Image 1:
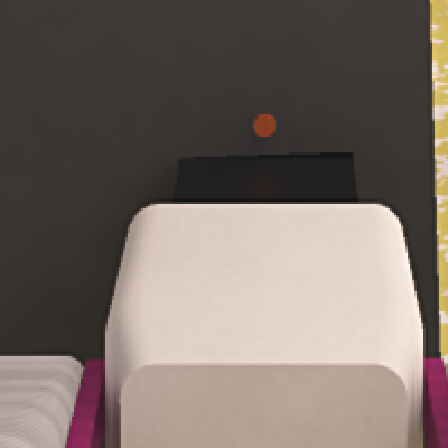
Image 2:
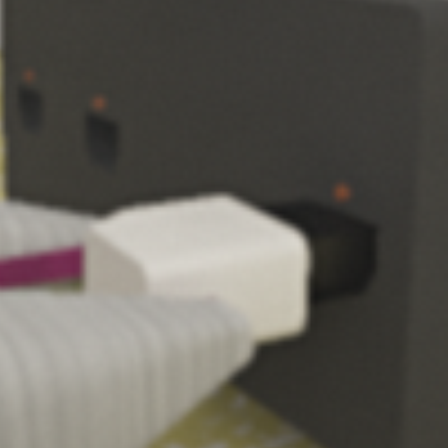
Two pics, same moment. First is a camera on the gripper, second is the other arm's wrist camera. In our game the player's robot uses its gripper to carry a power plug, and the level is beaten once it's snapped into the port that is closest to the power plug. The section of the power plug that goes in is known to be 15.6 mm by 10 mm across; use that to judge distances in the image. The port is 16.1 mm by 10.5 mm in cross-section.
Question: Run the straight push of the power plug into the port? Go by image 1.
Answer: Yes. It's lined up and straight, so slide it straight in.
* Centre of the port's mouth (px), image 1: (267, 211)
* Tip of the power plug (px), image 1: (266, 210)
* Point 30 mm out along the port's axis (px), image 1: (267, 411)
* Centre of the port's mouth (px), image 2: (340, 248)
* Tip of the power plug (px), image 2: (338, 247)
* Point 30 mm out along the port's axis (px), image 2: (146, 284)
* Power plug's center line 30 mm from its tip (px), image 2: (144, 282)
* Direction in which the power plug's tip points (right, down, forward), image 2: [0.82, -0.14, 0.55]
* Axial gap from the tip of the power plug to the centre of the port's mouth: 0 mm
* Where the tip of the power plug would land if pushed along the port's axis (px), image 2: (339, 247)
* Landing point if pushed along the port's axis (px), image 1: (266, 209)
